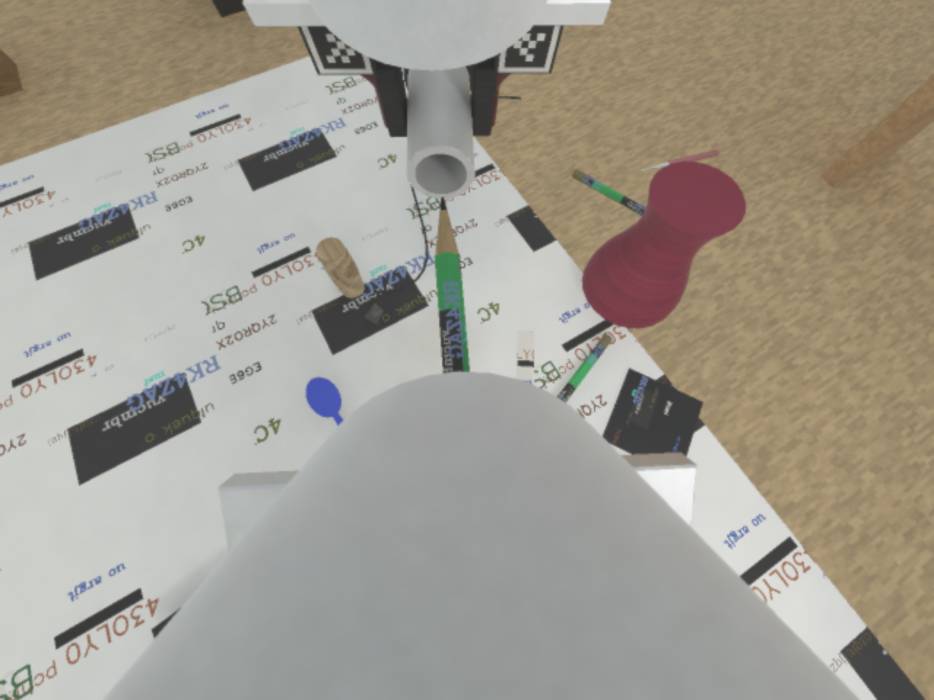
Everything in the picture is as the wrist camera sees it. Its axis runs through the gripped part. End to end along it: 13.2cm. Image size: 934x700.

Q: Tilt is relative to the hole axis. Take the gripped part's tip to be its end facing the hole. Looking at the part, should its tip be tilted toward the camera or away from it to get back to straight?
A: away
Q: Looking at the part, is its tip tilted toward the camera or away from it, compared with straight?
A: toward
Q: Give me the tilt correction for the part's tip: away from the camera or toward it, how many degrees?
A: Away from the camera, 9.4°
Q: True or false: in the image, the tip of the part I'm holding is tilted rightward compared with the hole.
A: False
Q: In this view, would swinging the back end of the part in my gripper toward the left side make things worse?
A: No
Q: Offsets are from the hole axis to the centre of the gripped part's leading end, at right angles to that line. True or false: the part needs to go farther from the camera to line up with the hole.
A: False
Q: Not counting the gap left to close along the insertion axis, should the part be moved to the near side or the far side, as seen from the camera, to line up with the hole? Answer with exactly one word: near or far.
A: near
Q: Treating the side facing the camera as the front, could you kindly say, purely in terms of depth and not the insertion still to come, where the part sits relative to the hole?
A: Behind it
